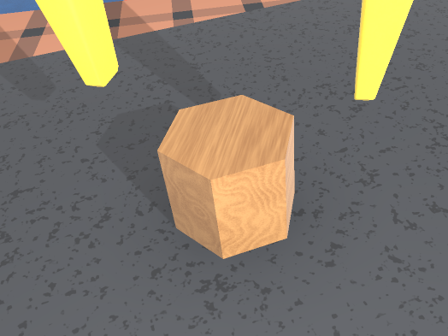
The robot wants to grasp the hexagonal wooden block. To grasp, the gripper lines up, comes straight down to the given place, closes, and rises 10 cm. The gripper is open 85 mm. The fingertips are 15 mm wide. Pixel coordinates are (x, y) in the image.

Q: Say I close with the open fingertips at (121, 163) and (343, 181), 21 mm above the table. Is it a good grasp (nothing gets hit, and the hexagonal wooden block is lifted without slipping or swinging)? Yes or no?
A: Yes
